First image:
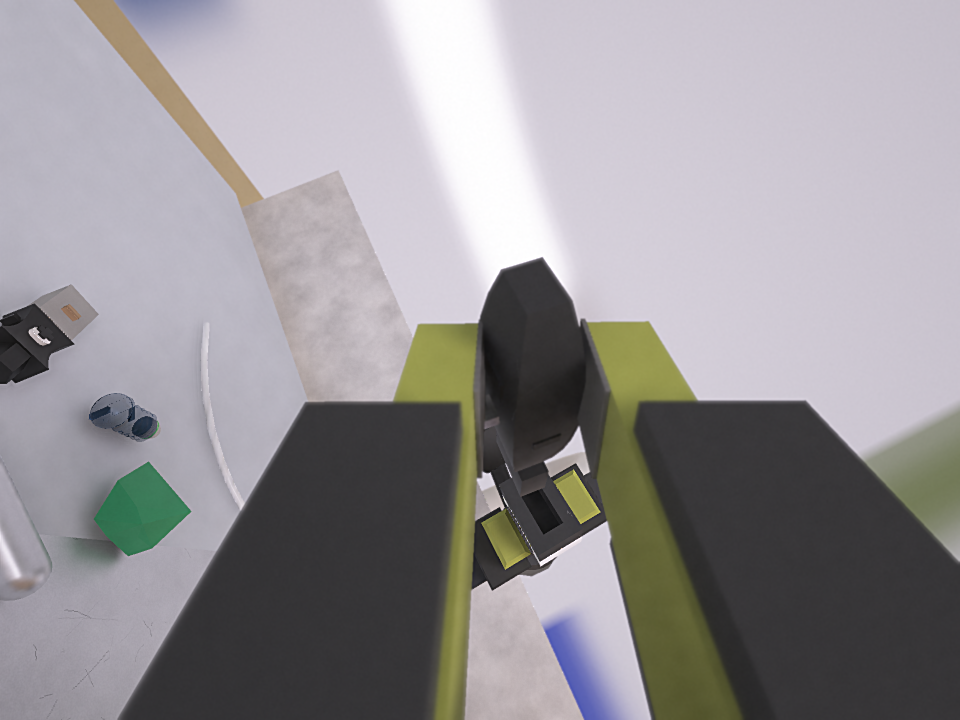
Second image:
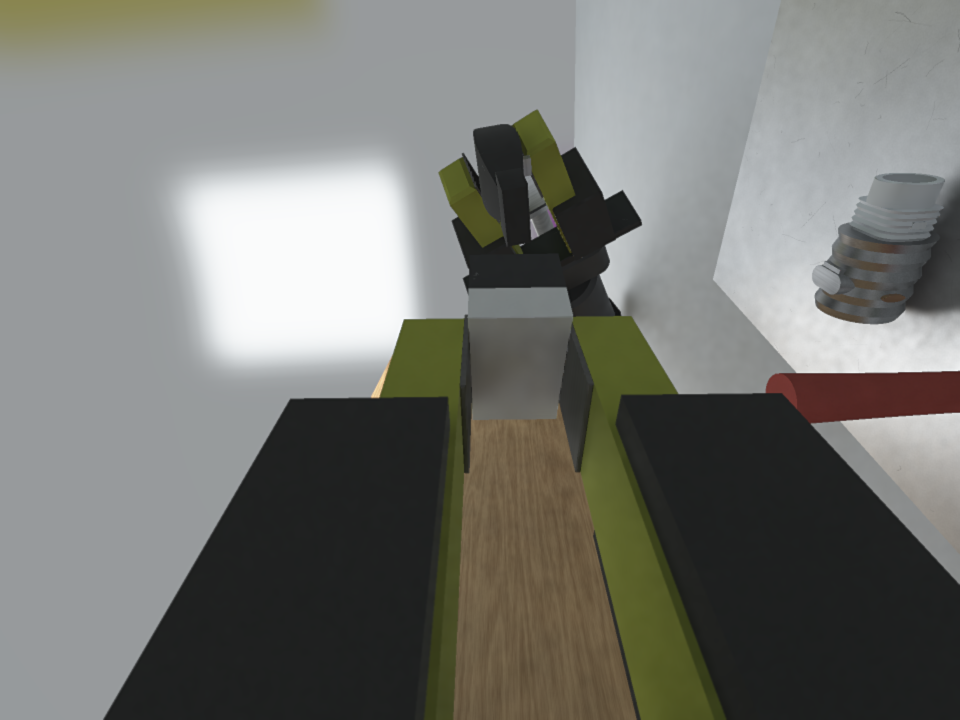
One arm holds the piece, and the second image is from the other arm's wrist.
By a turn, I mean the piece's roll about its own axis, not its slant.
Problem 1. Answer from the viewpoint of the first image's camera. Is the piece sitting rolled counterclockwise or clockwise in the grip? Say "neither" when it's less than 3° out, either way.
Counterclockwise
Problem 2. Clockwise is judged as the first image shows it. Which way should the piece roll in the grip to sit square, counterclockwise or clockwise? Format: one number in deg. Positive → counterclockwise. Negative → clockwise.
-22
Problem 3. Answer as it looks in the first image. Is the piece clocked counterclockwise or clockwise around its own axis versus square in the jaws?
Counterclockwise
